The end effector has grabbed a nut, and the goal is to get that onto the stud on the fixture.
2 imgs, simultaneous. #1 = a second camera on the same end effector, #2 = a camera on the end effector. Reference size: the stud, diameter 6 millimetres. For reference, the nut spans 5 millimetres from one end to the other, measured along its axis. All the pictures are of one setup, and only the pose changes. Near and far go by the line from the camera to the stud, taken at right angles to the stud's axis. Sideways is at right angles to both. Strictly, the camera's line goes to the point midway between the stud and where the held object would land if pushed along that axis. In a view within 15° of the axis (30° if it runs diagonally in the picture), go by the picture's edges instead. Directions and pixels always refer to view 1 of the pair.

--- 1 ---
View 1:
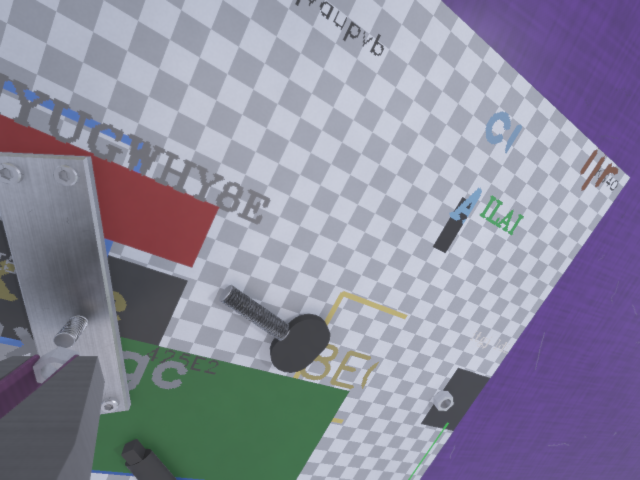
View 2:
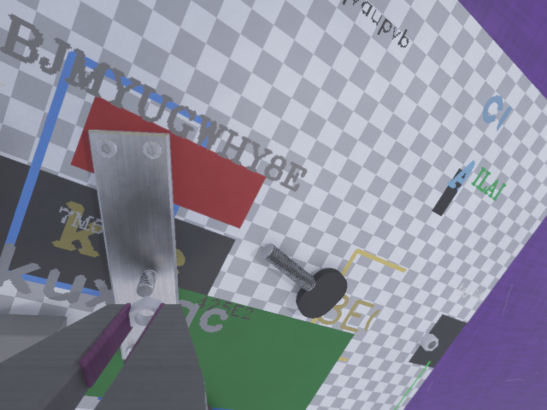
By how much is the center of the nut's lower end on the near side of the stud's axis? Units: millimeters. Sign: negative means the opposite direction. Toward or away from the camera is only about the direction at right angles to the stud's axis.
-1
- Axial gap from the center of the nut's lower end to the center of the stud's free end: 6 mm

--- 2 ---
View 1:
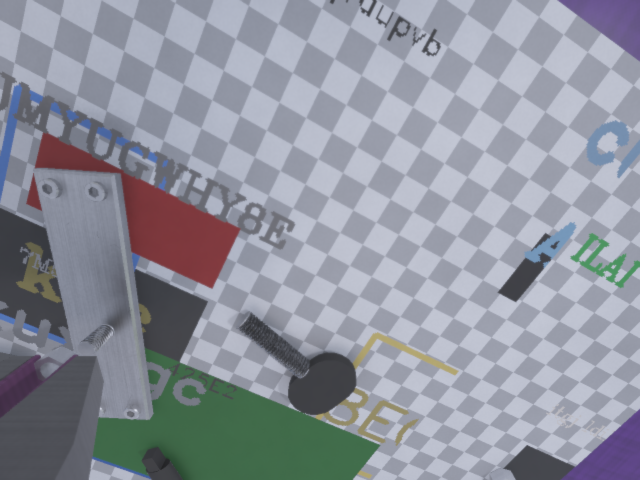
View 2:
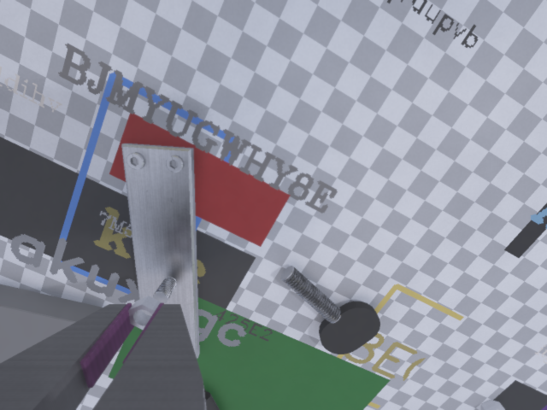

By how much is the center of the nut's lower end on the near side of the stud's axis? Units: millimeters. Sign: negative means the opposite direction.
1
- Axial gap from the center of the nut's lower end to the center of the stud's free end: 8 mm

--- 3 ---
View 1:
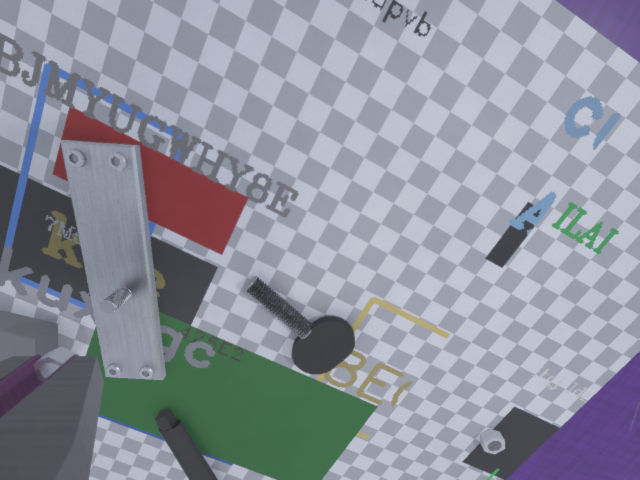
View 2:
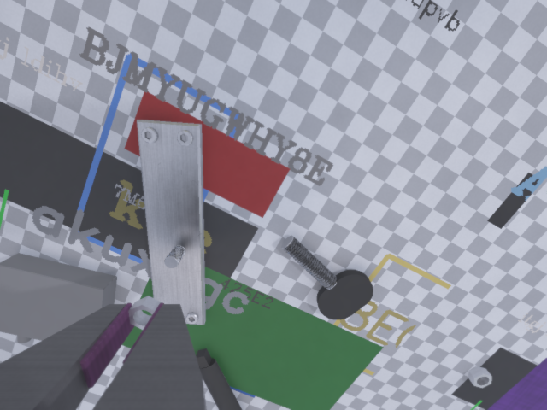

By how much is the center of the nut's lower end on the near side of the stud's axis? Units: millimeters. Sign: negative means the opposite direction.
-4
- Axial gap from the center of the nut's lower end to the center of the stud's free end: 21 mm

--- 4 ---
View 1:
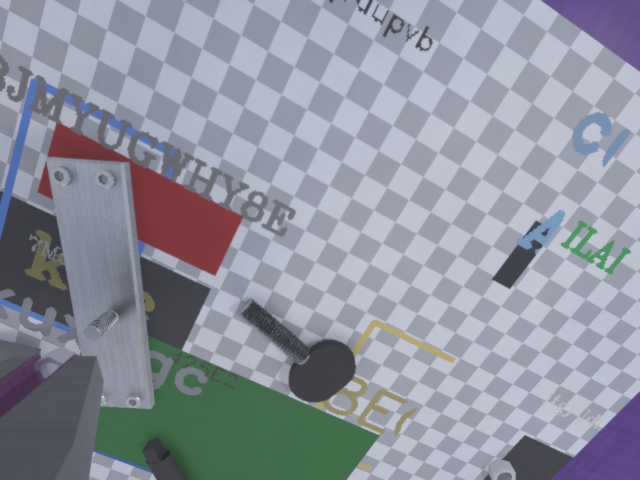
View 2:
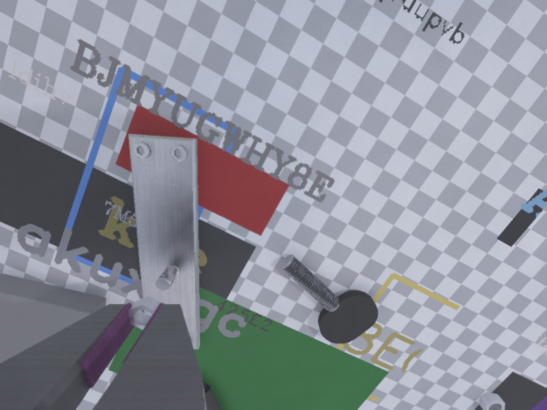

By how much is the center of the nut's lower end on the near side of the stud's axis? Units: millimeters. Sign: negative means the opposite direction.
-1
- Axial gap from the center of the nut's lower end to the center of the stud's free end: 12 mm

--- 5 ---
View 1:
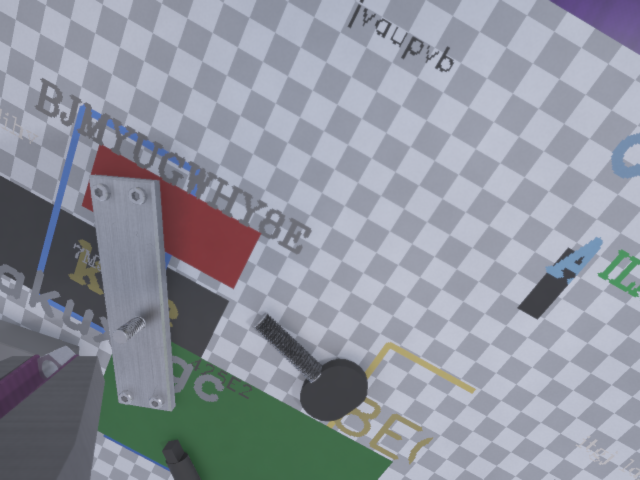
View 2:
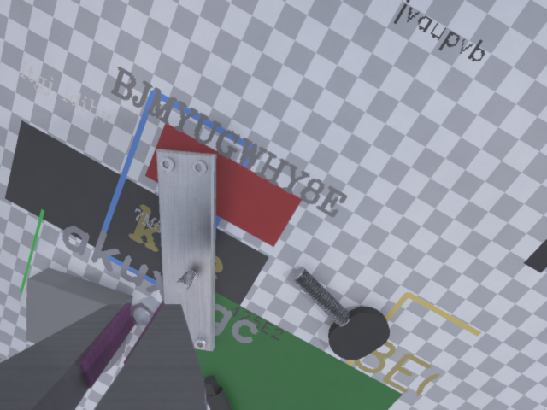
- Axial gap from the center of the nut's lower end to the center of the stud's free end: 19 mm
